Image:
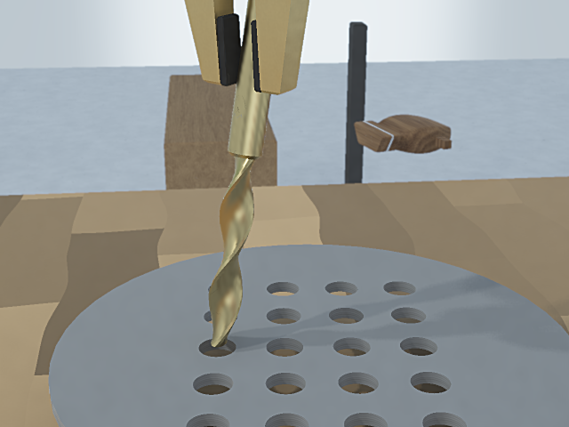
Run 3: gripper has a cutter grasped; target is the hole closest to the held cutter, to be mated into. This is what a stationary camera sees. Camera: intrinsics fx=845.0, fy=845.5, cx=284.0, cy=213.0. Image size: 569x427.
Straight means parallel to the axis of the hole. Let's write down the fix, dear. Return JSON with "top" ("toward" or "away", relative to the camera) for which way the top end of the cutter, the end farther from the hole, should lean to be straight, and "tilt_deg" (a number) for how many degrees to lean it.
{"top": "toward", "tilt_deg": 8.3}

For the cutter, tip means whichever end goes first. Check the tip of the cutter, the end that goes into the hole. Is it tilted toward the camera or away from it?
Toward the camera

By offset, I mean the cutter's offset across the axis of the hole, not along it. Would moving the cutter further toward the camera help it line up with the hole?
Yes

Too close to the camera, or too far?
Too far.

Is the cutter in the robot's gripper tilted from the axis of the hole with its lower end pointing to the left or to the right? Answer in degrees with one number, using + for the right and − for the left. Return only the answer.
-8.9

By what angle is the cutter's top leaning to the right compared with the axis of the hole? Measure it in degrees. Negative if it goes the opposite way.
8.9

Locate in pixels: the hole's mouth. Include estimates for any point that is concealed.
(217, 347)

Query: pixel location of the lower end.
(219, 341)

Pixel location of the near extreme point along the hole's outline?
(217, 356)

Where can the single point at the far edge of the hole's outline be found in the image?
(217, 338)

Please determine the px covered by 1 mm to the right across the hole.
3.8

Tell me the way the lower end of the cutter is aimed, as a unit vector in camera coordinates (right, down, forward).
[-0.14, 0.97, 0.20]

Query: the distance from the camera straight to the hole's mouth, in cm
22.7 cm

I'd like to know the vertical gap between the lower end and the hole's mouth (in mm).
0.9

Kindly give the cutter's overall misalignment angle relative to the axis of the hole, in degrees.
12.1
